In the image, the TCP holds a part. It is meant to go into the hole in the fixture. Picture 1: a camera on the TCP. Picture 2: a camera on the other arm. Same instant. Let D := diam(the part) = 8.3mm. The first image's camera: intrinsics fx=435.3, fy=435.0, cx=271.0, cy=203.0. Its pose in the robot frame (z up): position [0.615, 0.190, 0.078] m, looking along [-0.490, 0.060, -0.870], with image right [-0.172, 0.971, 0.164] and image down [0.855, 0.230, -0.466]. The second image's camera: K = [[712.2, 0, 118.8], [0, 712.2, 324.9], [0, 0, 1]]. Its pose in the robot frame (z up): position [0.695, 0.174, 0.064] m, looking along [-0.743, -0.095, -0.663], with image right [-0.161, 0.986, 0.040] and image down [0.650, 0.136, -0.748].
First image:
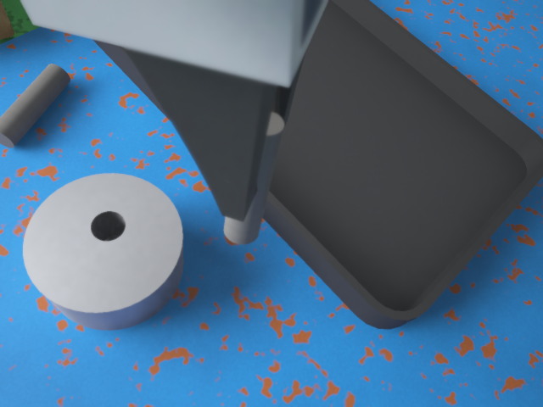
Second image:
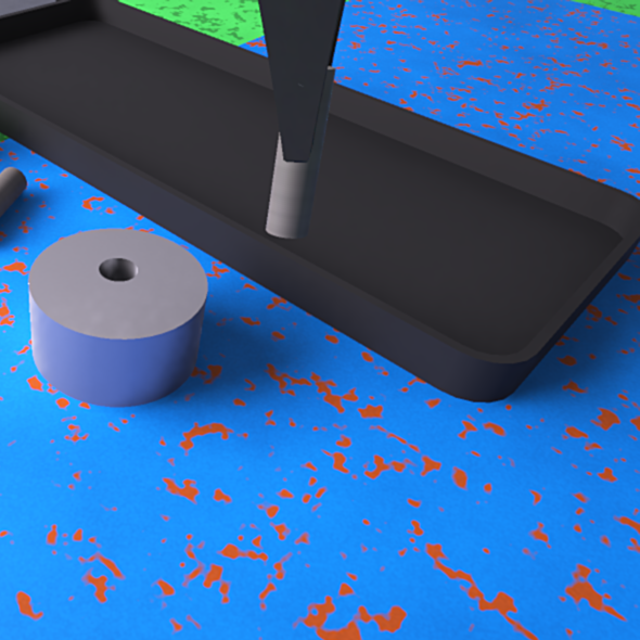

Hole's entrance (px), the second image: [118, 269]
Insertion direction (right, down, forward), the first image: [-0.16, 0.47, 0.87]
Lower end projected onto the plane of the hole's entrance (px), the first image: [235, 253]

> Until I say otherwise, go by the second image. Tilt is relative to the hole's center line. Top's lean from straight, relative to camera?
16° away from the camera.

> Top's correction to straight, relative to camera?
16° toward the camera.
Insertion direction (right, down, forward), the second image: [-0.04, 0.75, 0.66]
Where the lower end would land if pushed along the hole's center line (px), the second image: [273, 288]
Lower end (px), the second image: [286, 231]
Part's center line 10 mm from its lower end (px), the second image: [294, 182]
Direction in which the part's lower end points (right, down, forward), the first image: [-0.17, 0.69, 0.71]
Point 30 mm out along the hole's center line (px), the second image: [124, 143]
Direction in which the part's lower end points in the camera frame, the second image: [-0.05, 0.90, 0.44]
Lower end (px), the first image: [241, 230]
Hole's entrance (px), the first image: [108, 225]
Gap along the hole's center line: 14.6 mm
